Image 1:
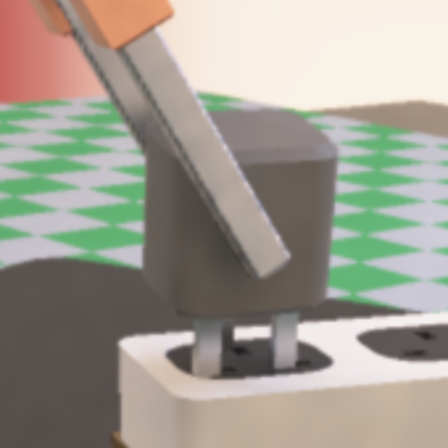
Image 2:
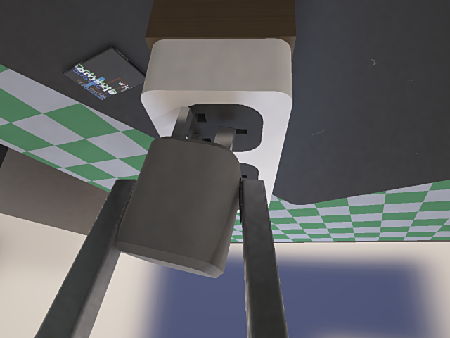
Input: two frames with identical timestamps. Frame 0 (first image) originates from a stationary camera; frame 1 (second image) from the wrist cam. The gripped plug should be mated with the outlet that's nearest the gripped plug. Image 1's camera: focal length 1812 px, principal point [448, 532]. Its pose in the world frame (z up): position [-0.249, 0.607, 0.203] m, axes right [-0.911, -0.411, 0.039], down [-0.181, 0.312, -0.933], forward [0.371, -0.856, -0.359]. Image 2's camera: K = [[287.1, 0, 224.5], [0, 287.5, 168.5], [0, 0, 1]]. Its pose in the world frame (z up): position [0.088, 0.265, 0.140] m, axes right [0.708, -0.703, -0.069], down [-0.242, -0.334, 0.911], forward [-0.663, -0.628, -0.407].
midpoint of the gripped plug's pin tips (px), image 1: [231, 356]
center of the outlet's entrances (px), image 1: [249, 357]
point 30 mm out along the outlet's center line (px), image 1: [249, 251]
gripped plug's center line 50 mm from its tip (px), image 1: [240, 181]
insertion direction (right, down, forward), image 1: [-0.04, 0.93, 0.36]
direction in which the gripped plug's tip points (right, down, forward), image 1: [-0.11, 0.87, 0.49]
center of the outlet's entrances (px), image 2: [223, 131]
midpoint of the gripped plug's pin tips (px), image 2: [212, 126]
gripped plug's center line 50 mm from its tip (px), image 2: [182, 230]
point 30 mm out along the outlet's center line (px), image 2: [218, 187]
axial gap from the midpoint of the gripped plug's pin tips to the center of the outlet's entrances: 2.0 mm
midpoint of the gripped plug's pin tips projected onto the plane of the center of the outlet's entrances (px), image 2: [212, 123]
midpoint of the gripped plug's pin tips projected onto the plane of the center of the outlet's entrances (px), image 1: [231, 363]
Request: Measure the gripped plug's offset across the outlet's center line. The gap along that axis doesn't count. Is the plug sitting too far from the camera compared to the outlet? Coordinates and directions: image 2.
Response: No
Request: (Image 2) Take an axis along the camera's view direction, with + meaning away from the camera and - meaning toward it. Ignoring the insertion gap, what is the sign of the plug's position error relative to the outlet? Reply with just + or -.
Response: -
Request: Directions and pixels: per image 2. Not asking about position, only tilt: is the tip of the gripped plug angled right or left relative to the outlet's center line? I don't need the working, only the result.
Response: right
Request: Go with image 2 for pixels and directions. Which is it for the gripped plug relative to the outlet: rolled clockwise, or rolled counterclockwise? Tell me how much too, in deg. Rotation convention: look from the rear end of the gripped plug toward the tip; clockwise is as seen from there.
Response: counterclockwise, 3 degrees
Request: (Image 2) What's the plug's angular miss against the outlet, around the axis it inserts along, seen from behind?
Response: 3 degrees counterclockwise
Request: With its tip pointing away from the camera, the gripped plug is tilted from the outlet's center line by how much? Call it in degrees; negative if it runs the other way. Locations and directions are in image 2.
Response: -1
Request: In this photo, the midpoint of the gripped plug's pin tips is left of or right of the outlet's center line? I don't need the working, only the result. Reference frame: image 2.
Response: left
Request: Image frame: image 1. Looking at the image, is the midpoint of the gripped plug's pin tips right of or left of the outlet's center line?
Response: left
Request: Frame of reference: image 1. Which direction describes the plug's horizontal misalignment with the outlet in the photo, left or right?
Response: Left
